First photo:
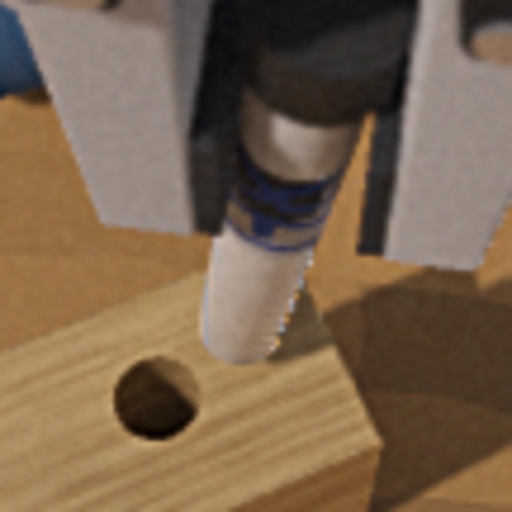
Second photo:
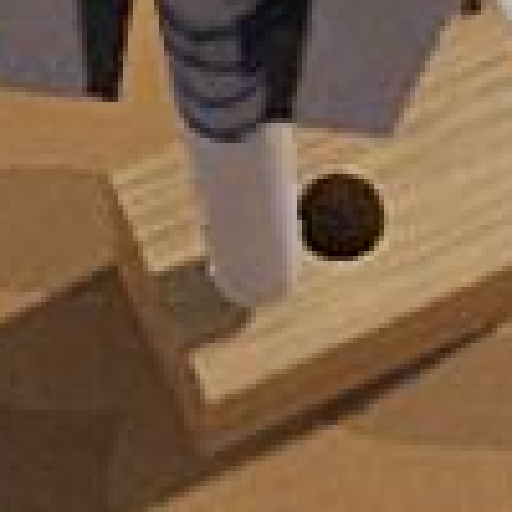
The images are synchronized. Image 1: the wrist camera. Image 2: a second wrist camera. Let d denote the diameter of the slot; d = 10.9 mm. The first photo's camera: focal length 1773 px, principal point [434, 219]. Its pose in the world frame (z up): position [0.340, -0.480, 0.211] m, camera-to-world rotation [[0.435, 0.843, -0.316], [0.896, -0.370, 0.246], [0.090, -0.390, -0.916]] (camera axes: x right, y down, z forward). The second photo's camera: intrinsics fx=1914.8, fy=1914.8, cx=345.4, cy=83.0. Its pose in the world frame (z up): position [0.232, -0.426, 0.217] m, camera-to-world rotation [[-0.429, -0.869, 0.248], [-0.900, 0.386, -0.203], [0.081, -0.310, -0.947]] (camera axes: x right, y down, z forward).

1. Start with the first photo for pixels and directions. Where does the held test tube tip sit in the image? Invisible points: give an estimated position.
[240, 325]
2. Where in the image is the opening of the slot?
[157, 398]
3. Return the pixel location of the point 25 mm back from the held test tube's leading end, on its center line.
[255, 272]
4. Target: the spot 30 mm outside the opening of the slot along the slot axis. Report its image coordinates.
[142, 315]
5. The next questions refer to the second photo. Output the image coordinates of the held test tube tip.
[255, 266]
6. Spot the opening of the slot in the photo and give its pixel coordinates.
[340, 216]
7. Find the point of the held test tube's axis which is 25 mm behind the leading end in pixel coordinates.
[244, 186]
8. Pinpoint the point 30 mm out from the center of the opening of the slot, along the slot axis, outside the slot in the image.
[362, 145]
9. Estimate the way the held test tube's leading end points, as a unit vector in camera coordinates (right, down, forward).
[0.00, 0.41, 0.91]
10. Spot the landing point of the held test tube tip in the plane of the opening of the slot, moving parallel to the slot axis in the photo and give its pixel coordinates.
[253, 278]
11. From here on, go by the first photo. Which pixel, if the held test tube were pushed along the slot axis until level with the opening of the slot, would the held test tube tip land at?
[240, 342]
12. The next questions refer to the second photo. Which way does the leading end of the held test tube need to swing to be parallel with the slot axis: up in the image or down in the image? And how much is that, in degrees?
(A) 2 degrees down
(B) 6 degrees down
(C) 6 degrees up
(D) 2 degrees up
C
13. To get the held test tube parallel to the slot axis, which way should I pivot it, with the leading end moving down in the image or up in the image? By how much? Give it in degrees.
6 degrees up
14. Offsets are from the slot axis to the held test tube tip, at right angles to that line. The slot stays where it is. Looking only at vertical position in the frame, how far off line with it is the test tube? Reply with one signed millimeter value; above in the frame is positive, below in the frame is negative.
-7.5 mm
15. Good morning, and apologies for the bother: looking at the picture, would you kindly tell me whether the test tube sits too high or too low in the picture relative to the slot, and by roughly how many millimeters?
Too low, by 7.5 mm
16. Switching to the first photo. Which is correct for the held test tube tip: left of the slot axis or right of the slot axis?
Right
